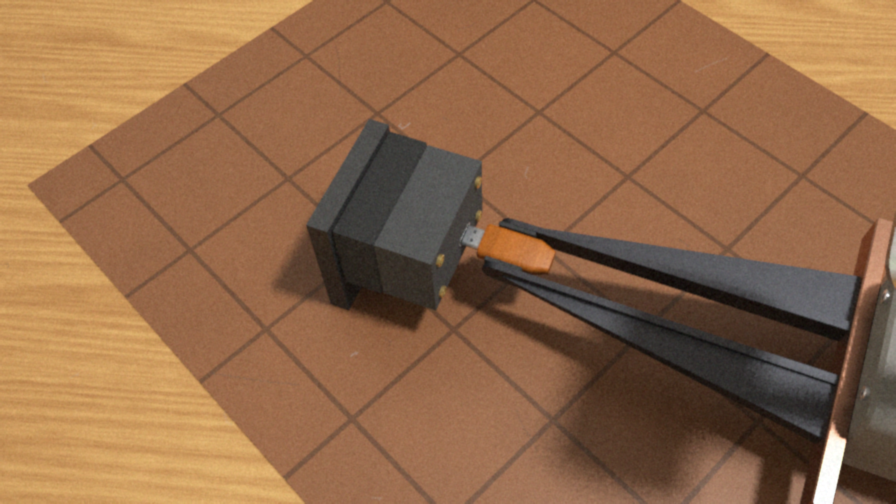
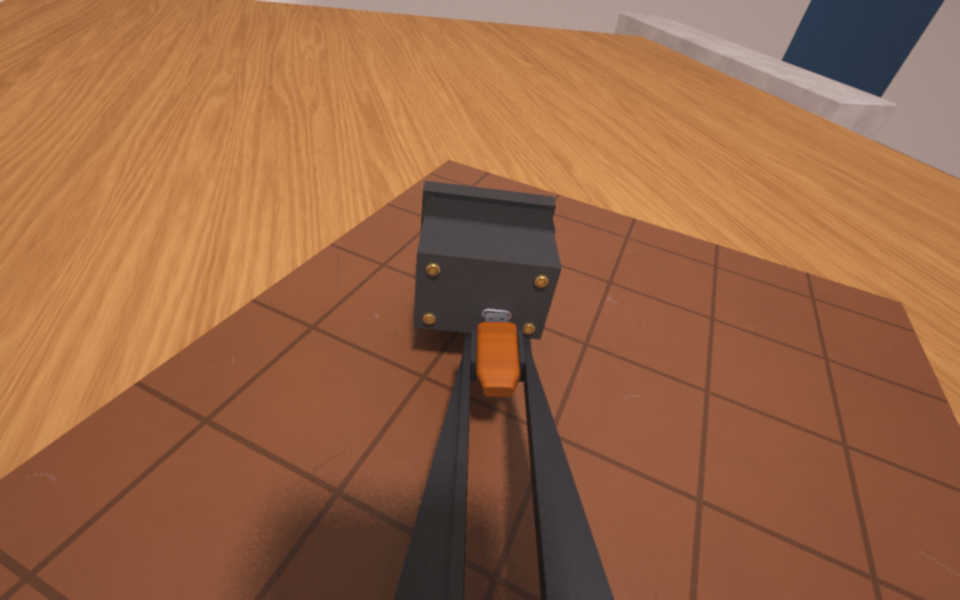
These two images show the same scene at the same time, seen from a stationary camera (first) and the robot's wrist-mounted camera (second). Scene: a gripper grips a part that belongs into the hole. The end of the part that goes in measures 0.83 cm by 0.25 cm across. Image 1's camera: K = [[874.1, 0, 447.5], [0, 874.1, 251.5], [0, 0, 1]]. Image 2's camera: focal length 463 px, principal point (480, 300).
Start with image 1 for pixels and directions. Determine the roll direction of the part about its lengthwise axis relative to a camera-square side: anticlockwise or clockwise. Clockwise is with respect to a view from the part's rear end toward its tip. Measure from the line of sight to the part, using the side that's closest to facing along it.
clockwise
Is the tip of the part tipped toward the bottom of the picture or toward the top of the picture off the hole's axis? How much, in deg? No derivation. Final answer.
0°
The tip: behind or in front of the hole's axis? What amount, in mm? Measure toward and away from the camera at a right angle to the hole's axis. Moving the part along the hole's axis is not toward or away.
0.1 mm in front
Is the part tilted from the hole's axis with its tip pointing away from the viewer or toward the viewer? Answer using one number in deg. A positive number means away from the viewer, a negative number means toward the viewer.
0
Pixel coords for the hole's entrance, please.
(464, 234)
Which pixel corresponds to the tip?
(465, 234)
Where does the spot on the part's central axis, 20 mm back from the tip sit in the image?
(516, 251)
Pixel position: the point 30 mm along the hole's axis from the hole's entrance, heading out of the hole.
(541, 259)
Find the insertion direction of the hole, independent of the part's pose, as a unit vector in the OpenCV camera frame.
[-0.92, -0.31, 0.23]
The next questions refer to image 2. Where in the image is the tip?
(496, 315)
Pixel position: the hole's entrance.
(496, 314)
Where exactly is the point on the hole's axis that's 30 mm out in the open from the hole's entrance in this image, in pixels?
(498, 381)
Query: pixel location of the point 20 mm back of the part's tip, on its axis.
(497, 357)
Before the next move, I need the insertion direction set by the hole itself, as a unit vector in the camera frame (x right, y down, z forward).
[0.01, -0.64, 0.77]
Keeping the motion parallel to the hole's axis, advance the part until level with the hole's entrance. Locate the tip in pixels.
(496, 314)
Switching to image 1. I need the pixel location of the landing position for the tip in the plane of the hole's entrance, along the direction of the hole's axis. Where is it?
(464, 234)
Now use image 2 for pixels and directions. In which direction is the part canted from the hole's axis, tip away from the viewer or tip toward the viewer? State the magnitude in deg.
0°
